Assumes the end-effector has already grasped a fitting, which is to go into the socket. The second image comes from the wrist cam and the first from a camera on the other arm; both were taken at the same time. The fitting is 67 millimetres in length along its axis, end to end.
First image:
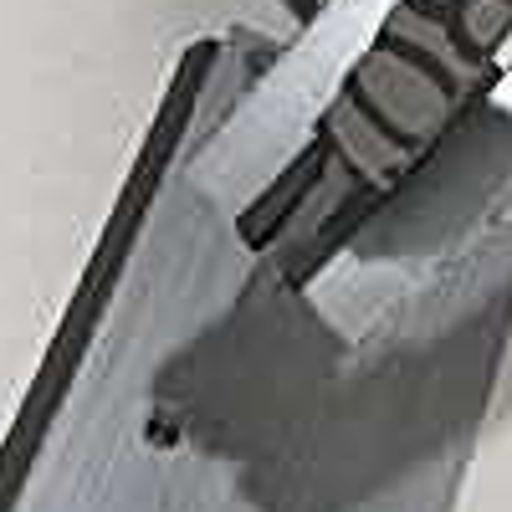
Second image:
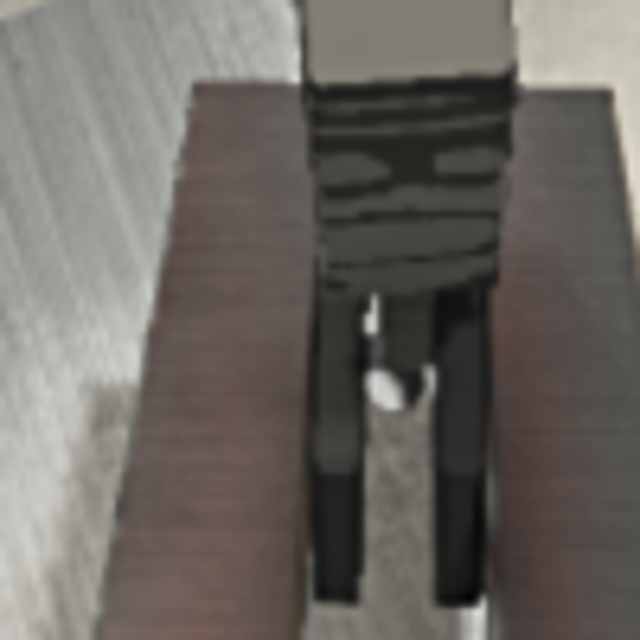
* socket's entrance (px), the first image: (164,426)
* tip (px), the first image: (249,306)
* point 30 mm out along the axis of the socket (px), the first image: (255,314)
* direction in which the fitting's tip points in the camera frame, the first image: [-0.17, 0.56, 0.81]
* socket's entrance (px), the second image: (391,369)
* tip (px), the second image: (401,309)
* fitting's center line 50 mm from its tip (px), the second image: (401,57)
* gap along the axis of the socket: 24 mm
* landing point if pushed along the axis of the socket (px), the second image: (415,432)
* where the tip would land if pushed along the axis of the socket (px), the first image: (179,394)

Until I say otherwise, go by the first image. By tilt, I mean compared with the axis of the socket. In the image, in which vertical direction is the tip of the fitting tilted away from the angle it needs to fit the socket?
Down

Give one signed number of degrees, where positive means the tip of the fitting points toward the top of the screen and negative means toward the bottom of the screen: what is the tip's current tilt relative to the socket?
-6

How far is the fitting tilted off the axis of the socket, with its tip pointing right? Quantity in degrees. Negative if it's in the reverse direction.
-3

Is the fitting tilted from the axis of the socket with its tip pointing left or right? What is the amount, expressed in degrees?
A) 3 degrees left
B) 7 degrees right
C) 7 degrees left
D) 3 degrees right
A

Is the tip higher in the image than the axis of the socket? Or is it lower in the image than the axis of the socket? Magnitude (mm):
higher, 4 mm

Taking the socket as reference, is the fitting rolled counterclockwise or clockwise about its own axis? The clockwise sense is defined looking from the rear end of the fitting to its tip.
clockwise

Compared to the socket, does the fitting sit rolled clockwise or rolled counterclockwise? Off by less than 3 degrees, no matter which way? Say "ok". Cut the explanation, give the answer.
clockwise

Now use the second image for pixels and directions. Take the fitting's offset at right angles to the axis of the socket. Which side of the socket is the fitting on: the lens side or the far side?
the lens side

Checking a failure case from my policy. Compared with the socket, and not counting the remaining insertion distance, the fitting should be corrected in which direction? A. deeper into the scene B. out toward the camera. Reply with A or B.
A

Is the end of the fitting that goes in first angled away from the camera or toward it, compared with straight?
away

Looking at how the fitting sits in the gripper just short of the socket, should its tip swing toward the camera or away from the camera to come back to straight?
Its tip should swing 7° toward the camera.
